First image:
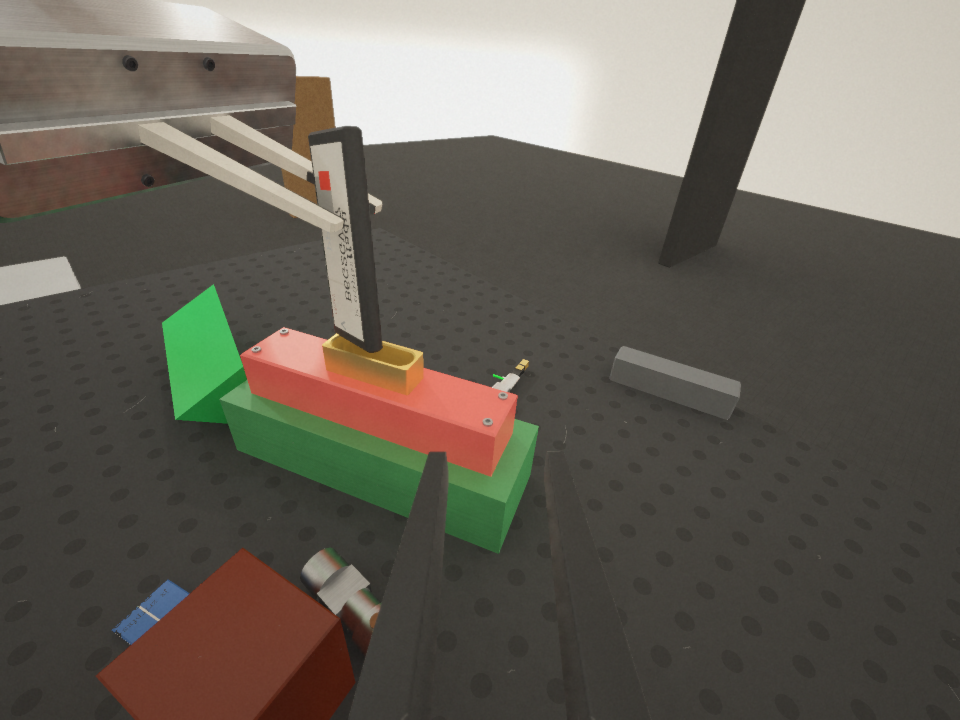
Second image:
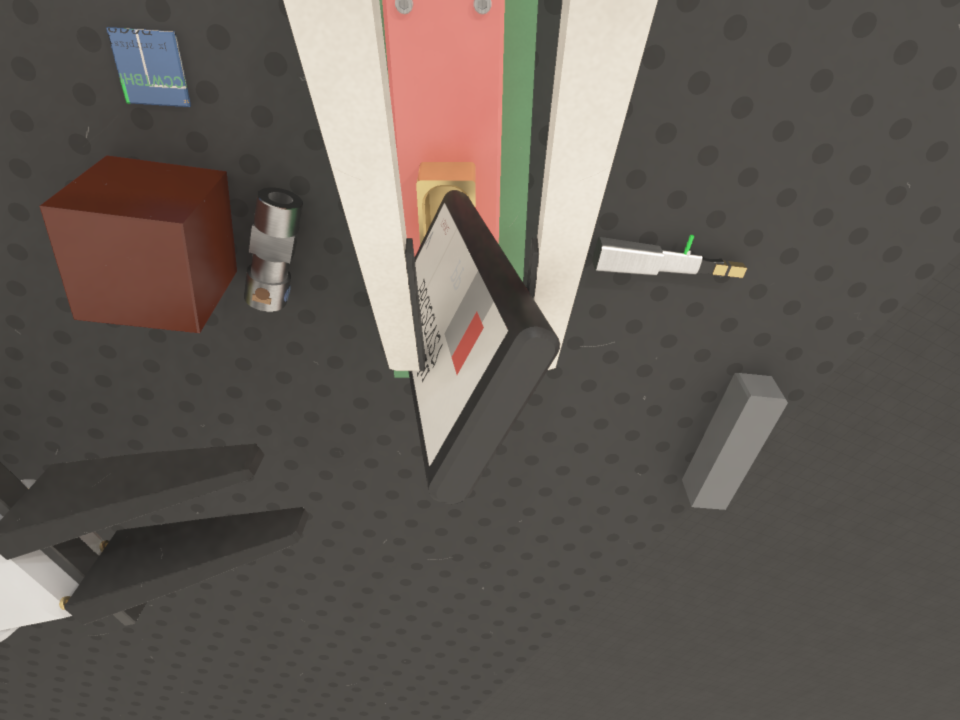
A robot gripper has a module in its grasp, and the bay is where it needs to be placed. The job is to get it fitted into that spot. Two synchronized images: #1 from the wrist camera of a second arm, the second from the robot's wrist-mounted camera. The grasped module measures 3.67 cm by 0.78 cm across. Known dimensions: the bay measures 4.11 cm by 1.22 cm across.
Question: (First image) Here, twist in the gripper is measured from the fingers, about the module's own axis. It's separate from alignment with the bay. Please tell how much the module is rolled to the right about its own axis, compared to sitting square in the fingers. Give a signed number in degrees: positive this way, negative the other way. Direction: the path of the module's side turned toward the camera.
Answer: -28
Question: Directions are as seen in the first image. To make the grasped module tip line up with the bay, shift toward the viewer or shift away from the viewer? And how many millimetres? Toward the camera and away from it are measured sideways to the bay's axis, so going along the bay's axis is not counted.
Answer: 0.9 mm away
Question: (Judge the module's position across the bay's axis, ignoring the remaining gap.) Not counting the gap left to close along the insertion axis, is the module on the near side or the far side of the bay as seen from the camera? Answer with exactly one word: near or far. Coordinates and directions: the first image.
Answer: near
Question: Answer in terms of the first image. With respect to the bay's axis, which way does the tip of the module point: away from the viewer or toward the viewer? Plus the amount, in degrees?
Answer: 13° toward
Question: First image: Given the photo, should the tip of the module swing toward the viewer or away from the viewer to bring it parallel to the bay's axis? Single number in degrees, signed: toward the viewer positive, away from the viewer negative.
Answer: -13
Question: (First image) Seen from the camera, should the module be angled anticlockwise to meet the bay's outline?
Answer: Yes
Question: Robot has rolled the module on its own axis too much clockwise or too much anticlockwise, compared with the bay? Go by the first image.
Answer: clockwise
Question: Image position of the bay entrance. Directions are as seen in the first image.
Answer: (372, 348)
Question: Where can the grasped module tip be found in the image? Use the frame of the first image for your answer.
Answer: (358, 341)
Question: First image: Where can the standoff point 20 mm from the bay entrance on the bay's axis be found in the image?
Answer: (368, 310)
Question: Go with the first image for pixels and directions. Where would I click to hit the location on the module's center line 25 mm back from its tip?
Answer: (351, 286)
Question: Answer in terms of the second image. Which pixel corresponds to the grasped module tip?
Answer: (431, 250)
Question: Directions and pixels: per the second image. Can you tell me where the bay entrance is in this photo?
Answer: (448, 255)
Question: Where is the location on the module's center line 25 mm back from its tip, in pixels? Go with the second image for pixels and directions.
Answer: (443, 284)
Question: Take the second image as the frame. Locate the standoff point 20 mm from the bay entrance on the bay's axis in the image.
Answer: (446, 291)
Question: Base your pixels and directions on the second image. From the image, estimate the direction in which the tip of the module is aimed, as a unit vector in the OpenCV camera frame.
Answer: [-0.18, -0.49, 0.85]
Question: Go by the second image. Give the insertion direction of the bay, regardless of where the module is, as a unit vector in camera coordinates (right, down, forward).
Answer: [-0.01, -0.61, 0.79]
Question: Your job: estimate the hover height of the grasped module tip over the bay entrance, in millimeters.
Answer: 5.1
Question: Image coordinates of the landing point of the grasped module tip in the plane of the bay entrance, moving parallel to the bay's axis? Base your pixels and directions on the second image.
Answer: (432, 242)
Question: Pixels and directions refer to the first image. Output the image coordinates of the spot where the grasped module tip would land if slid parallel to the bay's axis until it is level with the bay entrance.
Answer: (359, 351)
